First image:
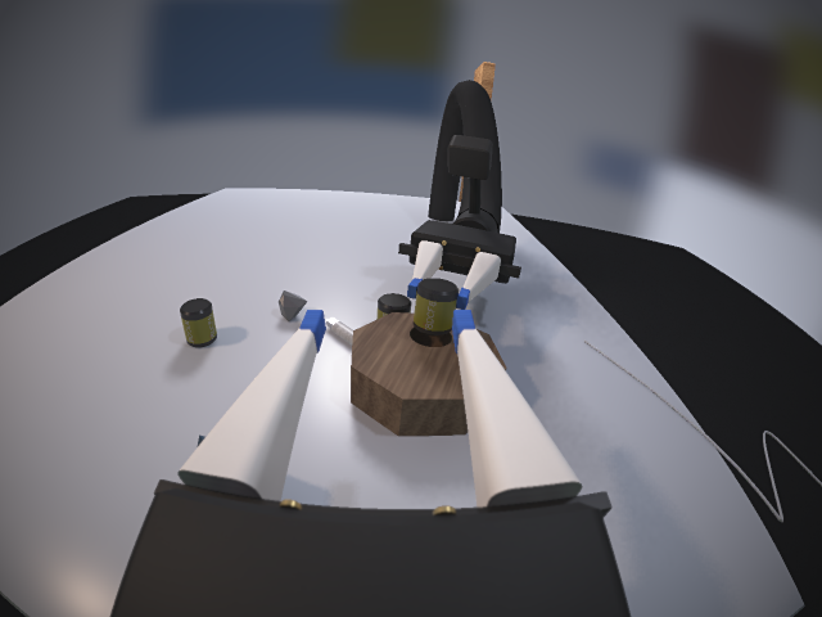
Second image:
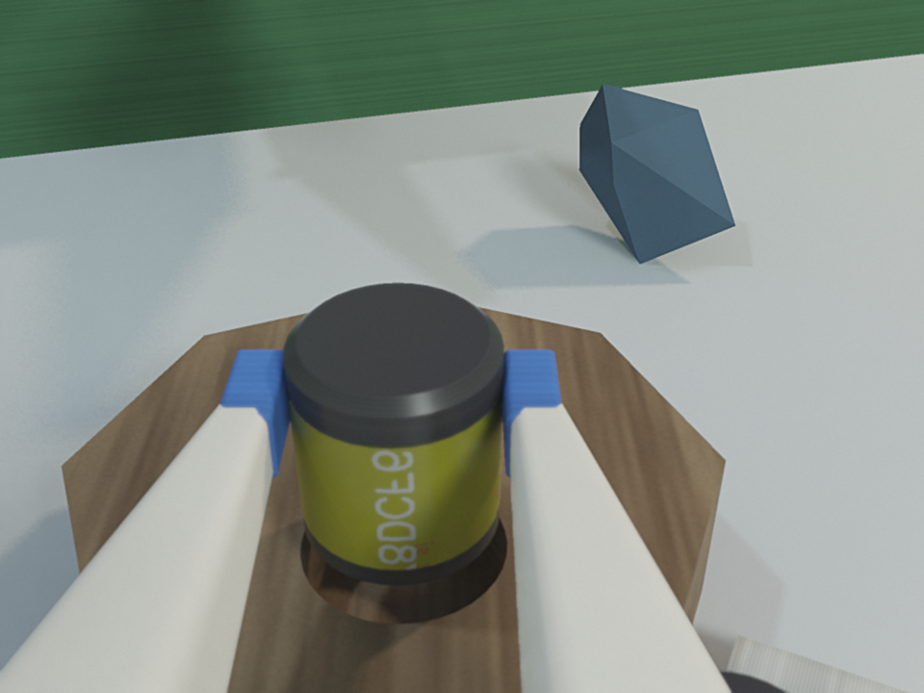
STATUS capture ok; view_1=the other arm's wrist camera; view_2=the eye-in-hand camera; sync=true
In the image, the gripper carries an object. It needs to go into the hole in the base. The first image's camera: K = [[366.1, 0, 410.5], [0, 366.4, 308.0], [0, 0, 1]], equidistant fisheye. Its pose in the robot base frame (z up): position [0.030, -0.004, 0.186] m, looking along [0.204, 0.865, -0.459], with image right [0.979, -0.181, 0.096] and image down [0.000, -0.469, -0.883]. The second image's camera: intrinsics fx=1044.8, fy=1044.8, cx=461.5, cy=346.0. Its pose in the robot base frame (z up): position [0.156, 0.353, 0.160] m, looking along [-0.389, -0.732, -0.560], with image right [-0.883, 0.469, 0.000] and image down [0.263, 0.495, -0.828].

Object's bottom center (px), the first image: (432, 327)
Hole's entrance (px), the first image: (431, 335)
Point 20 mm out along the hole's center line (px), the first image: (434, 313)
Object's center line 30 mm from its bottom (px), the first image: (437, 292)
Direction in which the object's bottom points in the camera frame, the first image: [-0.11, 0.90, 0.42]
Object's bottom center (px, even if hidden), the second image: (402, 518)
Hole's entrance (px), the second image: (404, 543)
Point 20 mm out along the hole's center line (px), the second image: (400, 451)
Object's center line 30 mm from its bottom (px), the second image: (395, 373)
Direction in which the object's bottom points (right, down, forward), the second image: [0.00, 0.80, 0.59]
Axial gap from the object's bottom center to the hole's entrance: 6.7 mm
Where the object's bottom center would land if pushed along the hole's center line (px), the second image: (403, 548)
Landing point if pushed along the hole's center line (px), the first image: (431, 334)
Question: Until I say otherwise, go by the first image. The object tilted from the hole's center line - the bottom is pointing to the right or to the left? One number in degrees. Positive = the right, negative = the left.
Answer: 0
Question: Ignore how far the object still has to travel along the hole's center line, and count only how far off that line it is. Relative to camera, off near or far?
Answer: Far
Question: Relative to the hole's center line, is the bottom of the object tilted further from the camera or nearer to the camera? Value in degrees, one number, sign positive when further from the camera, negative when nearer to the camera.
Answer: -2
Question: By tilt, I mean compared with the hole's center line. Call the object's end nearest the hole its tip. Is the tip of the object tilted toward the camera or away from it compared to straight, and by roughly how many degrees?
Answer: Toward the camera, 2°
